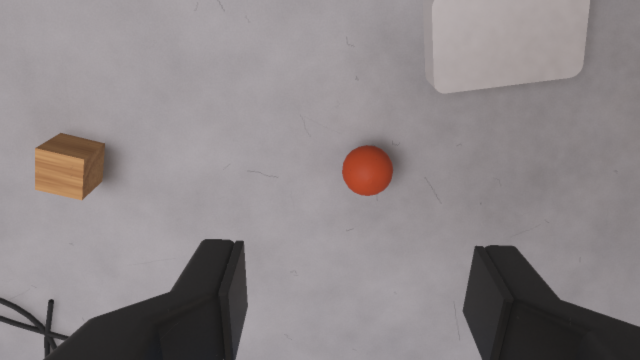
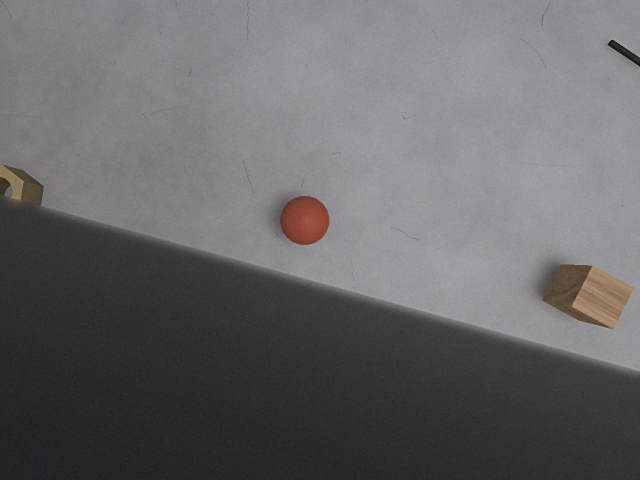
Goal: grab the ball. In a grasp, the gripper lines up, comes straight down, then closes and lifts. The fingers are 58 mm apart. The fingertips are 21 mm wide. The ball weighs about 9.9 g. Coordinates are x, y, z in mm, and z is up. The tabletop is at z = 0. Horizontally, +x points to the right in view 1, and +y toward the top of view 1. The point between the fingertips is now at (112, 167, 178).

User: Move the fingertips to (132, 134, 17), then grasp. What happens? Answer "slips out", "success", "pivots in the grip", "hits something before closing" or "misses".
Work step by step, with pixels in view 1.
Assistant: Open fingertips: (323, 159) and (418, 161)
Their height above the table: 17 mm
Way in: clear.
The fingers overlap it by 15 mm from their tips.
Width at the pads: 30 mm
Once gripped, the pads press on it about 10° from head-on.
Weight: about 9.9 g
Center of mass: (367, 170), 6 mm horizontally from the middle of where it's gripped
The pads can hold that.
Answer: success
